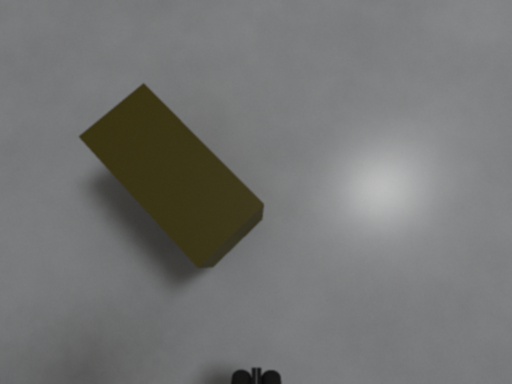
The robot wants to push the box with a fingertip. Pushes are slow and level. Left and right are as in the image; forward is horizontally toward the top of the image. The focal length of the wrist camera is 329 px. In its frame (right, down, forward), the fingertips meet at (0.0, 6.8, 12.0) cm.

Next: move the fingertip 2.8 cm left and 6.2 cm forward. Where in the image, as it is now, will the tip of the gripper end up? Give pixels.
(188, 210)

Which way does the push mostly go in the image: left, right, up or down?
up

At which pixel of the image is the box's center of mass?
(181, 182)

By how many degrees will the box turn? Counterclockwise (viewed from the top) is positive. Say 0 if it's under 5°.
0

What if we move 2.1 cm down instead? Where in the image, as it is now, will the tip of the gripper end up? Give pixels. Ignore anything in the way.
(257, 362)

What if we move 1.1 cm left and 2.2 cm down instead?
(231, 361)

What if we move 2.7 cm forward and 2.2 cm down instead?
(256, 295)

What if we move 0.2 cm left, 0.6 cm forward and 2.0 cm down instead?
(250, 348)
